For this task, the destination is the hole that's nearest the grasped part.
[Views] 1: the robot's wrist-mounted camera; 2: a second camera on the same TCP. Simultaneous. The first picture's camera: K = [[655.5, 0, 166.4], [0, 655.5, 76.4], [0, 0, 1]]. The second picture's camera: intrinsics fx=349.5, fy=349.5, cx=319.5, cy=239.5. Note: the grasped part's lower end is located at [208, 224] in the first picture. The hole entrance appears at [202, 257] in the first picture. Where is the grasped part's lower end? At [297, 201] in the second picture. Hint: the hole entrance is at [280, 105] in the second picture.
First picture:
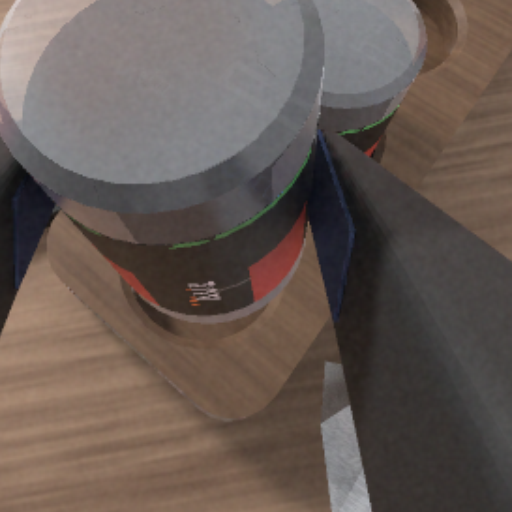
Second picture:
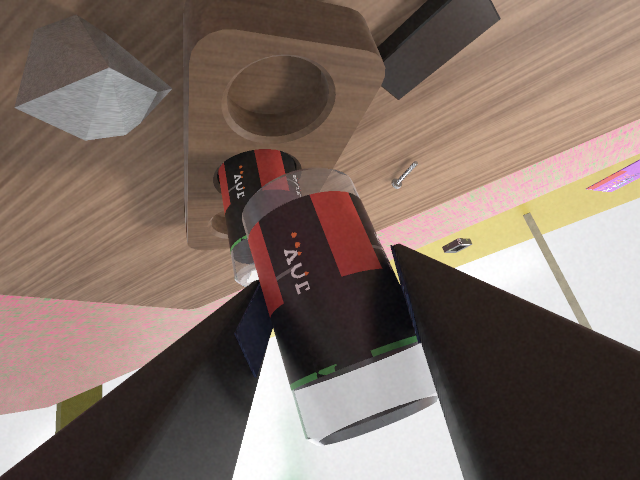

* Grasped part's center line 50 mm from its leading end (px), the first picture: [166, 94]
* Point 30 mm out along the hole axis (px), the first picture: [202, 221]
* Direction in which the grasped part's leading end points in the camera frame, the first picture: [0.15, 0.49, 0.86]
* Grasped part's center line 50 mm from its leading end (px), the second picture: [359, 367]
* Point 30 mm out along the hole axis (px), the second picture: [298, 175]
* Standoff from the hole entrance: 41 mm
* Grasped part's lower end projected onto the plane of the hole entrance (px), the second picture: [272, 99]
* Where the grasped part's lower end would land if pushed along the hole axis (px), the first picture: [207, 274]
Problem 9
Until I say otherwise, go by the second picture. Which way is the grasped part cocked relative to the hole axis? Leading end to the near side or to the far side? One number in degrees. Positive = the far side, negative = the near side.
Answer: 1
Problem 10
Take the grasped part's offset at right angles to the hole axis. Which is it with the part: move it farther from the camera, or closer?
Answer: Move it farther from the camera, 3 mm.
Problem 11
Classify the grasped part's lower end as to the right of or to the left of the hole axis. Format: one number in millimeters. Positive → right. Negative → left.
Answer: -2
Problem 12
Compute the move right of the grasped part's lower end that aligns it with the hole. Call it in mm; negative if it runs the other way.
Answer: 2
